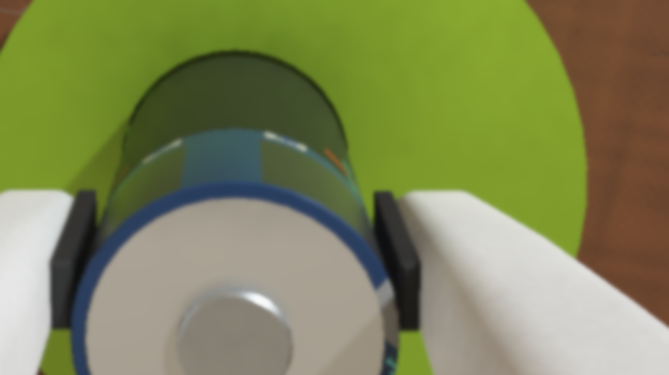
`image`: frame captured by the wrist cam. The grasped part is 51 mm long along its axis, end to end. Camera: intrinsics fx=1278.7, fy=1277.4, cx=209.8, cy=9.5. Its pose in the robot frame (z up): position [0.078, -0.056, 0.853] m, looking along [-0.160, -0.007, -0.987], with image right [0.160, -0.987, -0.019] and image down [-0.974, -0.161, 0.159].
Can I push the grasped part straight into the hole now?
Yes. It's lined up and straight, so guide it straight in.

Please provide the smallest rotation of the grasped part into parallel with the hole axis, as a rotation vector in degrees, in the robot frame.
[0, 0, 0]

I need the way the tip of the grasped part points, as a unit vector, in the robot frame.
[0.00, 0.00, -1.00]

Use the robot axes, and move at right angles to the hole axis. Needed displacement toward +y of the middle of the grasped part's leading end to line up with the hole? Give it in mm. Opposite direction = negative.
0.0
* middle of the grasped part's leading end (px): (234, 164)
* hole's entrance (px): (234, 161)
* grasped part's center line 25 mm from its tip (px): (234, 235)
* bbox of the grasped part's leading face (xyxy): [124, 56, 345, 270]
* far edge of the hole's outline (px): (234, 269)
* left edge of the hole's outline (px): (121, 161)
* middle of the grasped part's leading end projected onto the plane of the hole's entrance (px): (234, 161)
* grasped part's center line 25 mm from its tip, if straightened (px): (234, 235)
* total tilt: 0°
